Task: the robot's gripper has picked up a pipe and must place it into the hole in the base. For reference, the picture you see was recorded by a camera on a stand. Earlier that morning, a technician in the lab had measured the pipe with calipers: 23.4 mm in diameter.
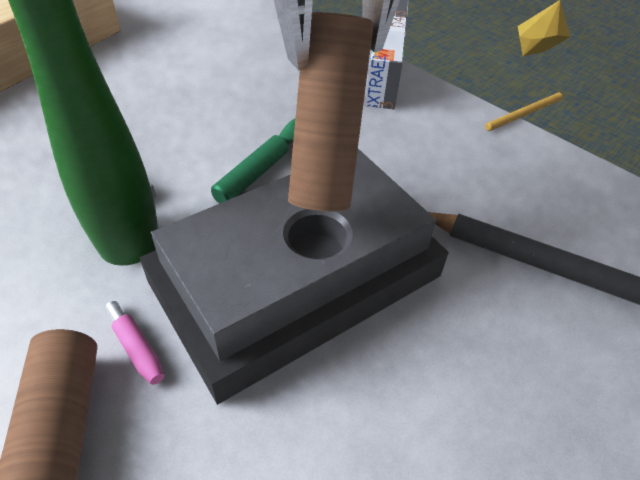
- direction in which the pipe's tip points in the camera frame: [-0.11, 0.95, 0.29]
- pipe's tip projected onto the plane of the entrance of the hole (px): (317, 232)
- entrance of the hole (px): (317, 232)
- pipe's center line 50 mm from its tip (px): (334, 62)
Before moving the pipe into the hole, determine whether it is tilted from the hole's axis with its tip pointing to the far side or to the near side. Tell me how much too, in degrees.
near side, 32 degrees
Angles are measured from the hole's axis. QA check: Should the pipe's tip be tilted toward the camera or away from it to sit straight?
The tip should be tilted 32° away from the camera.
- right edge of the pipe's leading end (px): (350, 206)
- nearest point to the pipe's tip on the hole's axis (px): (319, 203)
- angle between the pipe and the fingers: 31 degrees
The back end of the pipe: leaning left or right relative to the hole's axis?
right
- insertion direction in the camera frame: [-0.04, 0.66, 0.75]
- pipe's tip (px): (319, 203)
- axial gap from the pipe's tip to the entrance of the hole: 16.5 mm
